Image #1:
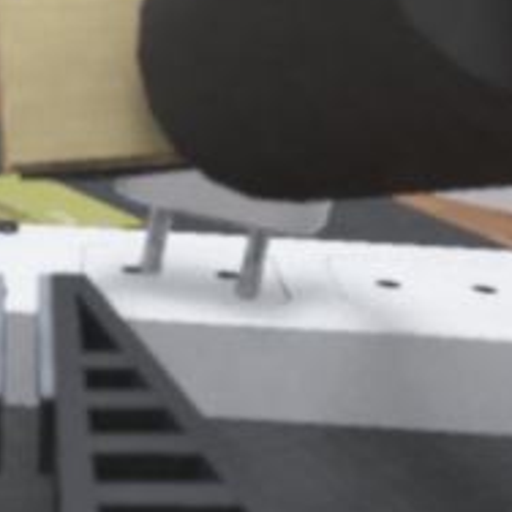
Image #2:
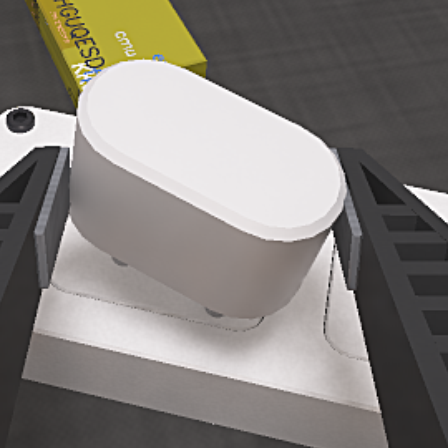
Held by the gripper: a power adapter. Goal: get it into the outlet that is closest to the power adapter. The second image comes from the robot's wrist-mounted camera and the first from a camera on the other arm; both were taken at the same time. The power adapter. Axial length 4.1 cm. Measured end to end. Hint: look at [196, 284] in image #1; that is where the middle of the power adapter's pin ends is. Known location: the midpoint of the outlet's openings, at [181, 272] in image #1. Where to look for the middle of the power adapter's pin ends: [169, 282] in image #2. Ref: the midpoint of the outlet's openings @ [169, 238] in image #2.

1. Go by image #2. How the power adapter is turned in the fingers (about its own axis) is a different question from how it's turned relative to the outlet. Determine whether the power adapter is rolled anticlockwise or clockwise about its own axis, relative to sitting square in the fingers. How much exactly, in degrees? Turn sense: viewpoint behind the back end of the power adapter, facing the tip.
Clockwise, 26°
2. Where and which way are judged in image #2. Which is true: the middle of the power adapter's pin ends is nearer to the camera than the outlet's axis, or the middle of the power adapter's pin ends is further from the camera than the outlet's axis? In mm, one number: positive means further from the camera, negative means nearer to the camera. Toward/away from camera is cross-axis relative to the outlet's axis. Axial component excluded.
-10.6
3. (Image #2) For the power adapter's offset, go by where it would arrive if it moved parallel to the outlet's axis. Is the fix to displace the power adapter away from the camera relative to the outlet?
Yes
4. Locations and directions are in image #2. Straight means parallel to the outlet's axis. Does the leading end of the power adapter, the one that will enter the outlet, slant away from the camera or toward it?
away
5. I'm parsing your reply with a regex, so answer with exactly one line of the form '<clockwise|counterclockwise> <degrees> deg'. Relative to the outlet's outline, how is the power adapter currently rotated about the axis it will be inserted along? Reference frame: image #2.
clockwise 14 deg
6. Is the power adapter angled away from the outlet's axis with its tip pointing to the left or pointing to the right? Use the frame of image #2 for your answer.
Left
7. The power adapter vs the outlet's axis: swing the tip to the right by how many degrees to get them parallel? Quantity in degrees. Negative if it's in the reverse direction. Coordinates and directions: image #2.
6
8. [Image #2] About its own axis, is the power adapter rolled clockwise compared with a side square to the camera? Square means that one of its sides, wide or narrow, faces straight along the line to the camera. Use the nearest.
Yes
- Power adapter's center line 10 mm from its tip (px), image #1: [207, 235]
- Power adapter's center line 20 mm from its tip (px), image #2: [188, 220]
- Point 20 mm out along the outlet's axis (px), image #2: [175, 170]
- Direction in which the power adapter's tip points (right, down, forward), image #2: [-0.18, 0.63, 0.76]
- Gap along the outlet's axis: 1.4 mm
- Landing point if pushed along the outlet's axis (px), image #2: [168, 286]
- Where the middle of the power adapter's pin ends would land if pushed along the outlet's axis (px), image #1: [196, 291]
